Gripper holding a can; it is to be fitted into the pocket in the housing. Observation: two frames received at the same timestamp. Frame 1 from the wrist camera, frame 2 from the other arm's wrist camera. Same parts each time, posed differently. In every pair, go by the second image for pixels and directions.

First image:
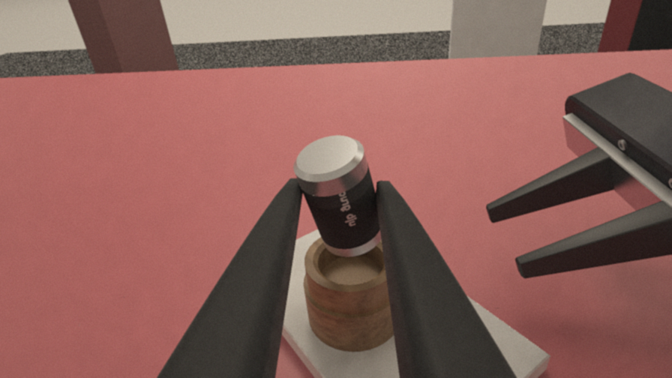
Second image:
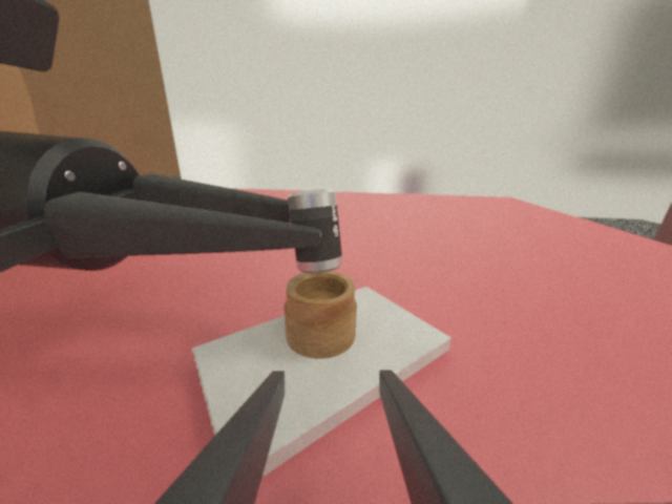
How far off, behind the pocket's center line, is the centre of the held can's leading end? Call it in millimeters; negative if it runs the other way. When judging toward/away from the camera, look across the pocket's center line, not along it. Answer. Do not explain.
-2
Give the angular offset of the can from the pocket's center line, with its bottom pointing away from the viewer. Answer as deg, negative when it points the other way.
-11.4
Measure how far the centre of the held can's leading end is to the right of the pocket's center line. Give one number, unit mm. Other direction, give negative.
0

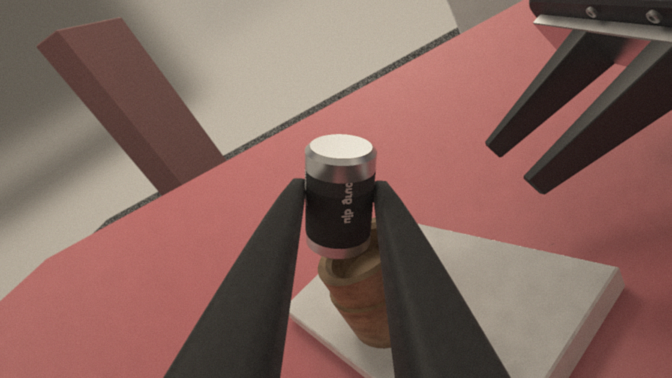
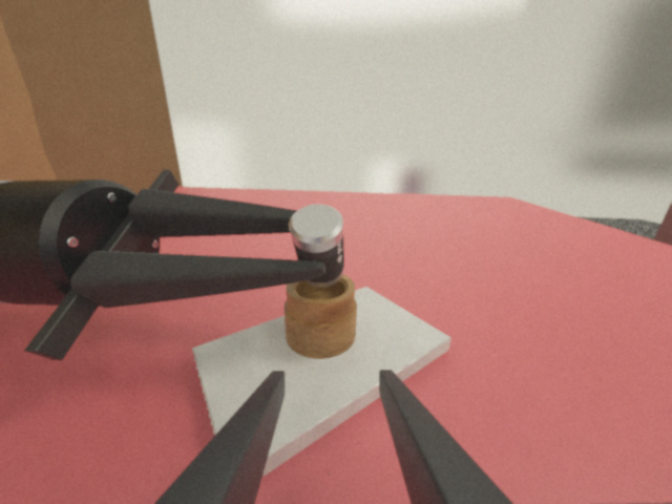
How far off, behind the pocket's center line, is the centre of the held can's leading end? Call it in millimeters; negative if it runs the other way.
7
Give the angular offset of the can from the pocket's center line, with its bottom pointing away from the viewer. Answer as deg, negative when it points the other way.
31.0
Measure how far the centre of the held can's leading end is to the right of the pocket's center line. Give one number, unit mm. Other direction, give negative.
1

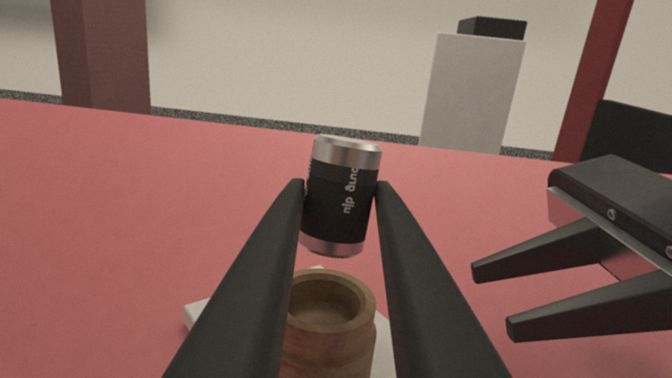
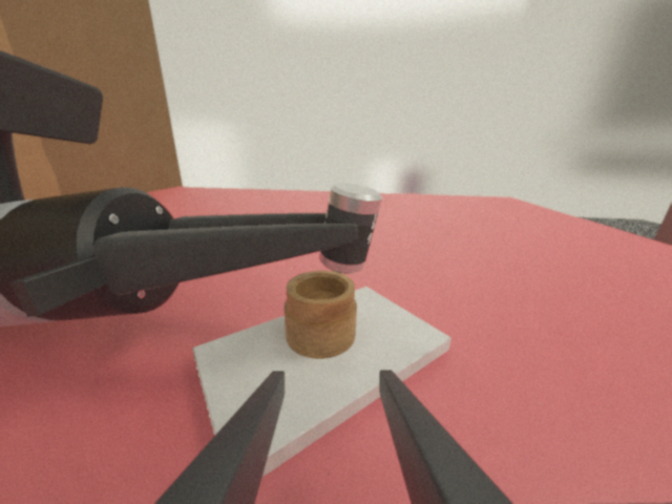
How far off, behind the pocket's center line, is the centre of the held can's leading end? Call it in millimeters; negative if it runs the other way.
-2
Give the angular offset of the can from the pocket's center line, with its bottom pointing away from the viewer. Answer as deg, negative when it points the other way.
5.1
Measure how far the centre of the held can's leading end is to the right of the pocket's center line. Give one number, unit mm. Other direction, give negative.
13

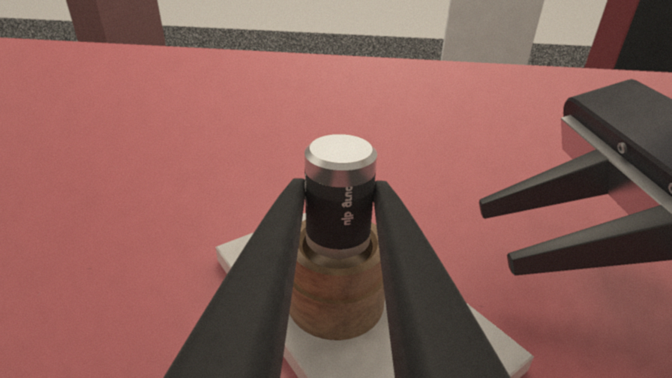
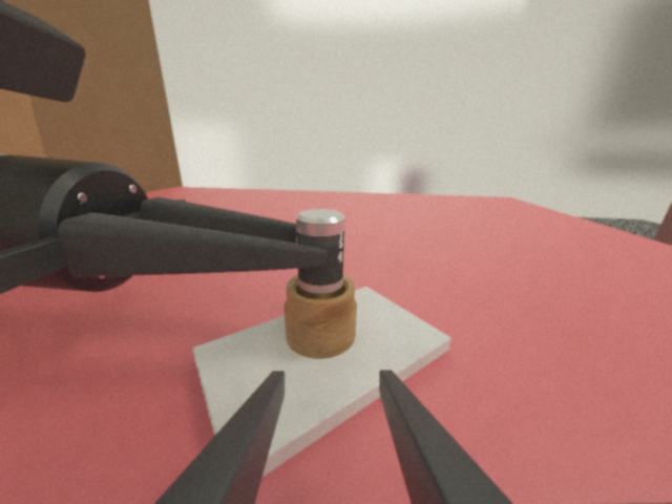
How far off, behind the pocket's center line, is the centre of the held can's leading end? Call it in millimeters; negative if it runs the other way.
0
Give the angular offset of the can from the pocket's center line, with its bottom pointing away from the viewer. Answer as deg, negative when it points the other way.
0.0
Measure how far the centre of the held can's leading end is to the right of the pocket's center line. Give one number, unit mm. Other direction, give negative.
0
